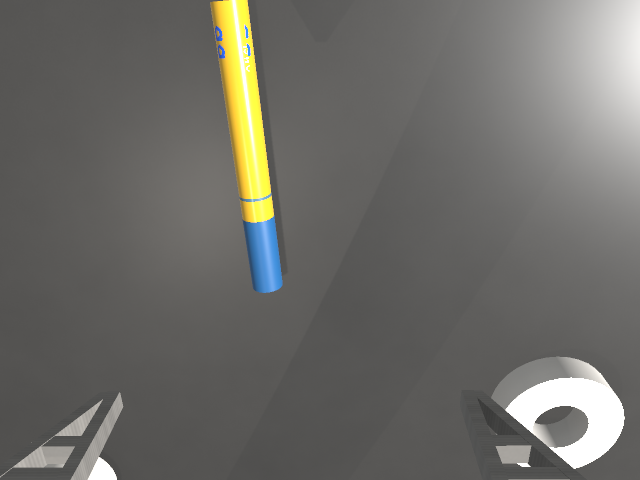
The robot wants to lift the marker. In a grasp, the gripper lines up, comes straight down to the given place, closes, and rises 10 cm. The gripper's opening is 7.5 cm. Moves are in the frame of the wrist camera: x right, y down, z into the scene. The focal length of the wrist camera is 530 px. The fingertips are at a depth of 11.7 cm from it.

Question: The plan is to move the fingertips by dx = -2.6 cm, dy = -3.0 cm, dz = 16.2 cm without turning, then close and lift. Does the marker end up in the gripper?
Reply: Yes.

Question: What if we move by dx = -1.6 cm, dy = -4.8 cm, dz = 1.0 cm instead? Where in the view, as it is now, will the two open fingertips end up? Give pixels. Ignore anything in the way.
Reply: [71, 189] and [381, 185]

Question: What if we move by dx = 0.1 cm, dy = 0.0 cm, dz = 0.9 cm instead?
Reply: [141, 387] and [455, 386]

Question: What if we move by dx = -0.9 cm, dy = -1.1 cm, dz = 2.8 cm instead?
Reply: [128, 330] and [400, 328]

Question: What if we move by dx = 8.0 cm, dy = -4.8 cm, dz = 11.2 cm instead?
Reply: [402, 211] and [577, 209]

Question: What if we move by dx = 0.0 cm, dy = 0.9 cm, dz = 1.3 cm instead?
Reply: [141, 418] and [446, 417]

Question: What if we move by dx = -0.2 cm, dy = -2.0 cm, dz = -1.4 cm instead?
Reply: [84, 317] and [468, 314]
